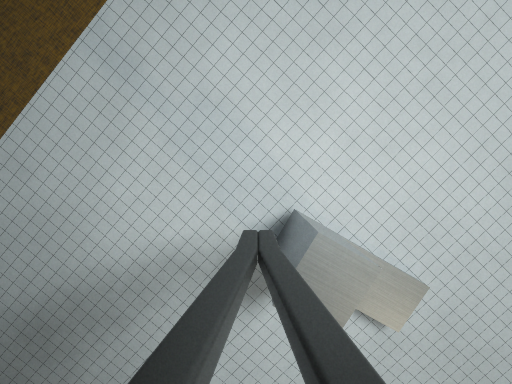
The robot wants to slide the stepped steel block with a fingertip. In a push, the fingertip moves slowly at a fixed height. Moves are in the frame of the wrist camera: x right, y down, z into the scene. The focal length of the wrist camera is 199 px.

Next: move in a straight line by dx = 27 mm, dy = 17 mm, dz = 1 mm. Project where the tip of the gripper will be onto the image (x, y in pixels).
(302, 264)

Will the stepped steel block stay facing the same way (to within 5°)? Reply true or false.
true

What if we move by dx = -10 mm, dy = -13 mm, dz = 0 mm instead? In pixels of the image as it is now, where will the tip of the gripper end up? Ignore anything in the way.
(241, 216)

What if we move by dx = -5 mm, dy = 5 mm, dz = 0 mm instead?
(248, 245)

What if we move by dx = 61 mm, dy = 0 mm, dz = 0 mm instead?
(360, 237)

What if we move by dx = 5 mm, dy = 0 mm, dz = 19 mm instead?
(265, 230)

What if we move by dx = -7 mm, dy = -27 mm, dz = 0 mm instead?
(245, 191)

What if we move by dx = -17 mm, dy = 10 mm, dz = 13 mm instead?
(232, 248)

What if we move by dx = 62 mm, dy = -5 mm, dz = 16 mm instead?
(348, 224)

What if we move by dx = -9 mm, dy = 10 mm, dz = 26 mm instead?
(245, 243)
